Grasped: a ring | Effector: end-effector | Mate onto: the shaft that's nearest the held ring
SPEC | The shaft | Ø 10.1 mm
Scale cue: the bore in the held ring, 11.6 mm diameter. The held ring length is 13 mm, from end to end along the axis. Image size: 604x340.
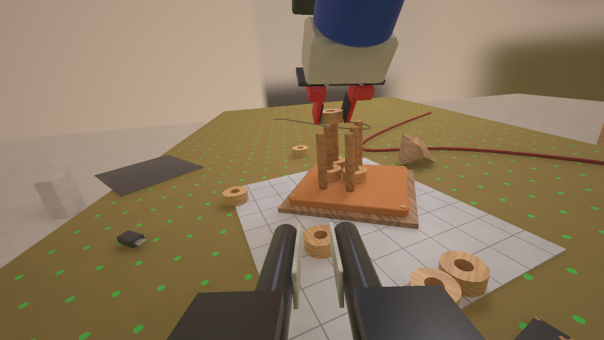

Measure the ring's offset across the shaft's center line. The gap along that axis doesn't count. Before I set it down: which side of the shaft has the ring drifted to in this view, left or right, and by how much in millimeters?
Right, 4 millimeters

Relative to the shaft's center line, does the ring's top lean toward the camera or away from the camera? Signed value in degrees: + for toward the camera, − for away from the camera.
0

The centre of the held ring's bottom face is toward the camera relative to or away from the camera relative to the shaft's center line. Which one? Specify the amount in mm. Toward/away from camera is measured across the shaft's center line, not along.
Can't tell exactly from this view: somewhere between 6 mm toward and 17 mm away. A closer look or another angle would help.
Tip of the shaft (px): (327, 126)
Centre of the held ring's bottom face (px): (330, 122)
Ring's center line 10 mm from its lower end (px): (330, 113)
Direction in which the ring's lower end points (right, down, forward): [0.08, 0.93, 0.37]
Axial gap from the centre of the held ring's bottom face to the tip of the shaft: 4 mm
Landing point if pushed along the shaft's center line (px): (331, 125)
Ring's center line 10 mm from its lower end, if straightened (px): (330, 113)
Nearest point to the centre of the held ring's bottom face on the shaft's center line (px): (327, 123)
